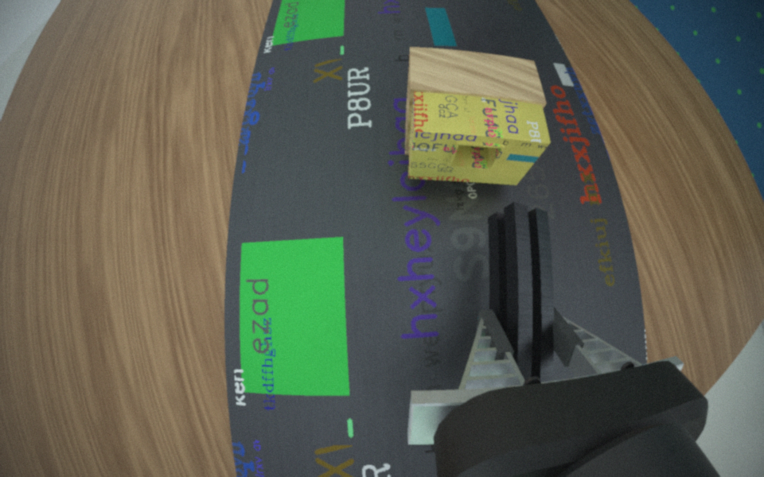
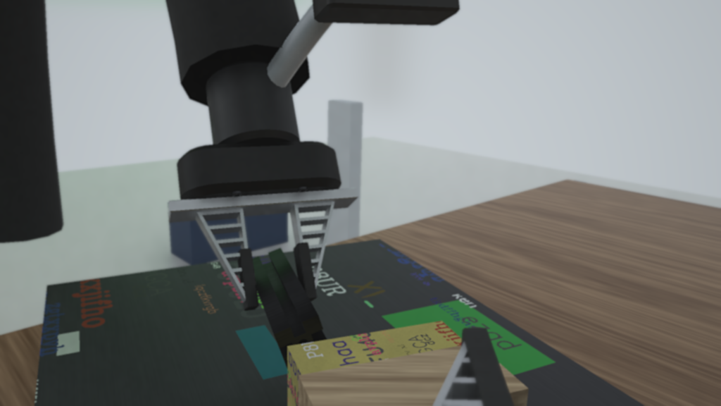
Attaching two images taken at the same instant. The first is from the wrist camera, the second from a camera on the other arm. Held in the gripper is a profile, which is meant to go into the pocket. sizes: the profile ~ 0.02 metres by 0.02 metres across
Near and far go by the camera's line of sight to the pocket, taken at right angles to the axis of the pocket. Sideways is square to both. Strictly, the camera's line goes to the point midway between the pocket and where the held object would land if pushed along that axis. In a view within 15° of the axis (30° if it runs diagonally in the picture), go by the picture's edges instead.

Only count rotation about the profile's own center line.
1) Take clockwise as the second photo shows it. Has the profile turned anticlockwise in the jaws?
Yes
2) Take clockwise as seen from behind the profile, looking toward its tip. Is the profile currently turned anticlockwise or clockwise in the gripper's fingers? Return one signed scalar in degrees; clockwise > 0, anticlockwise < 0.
18
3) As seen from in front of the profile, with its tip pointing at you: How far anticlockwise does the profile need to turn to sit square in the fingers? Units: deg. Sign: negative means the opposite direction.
-18
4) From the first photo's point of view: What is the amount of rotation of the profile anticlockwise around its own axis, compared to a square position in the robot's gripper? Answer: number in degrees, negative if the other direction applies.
-18
